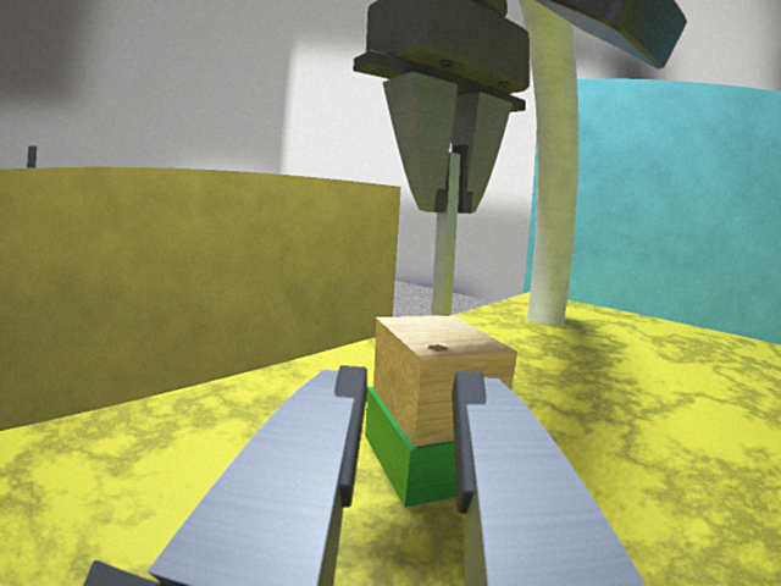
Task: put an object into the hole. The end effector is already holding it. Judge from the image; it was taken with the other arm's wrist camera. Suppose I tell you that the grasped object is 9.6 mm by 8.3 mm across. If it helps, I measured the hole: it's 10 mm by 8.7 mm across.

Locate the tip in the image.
(441, 314)
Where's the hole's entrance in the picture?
(437, 347)
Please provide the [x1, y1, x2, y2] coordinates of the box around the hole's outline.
[427, 344, 448, 351]
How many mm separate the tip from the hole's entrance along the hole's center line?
15.0 mm
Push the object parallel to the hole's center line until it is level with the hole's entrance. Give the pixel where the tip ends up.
(437, 347)
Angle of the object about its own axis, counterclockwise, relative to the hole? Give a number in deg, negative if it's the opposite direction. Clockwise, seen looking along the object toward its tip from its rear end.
7
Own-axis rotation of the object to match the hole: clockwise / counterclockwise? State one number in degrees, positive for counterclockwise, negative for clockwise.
-7
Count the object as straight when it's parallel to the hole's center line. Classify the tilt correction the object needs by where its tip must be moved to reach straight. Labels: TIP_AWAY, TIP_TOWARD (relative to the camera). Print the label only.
TIP_AWAY
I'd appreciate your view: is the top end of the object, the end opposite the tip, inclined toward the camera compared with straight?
No
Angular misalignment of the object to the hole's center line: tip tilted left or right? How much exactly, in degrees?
right, 1°
